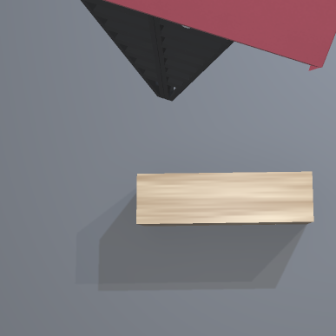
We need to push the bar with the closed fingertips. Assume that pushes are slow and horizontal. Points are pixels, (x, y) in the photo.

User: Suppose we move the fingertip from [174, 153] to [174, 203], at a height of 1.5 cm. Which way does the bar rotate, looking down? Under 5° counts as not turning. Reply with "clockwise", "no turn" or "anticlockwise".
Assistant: anticlockwise
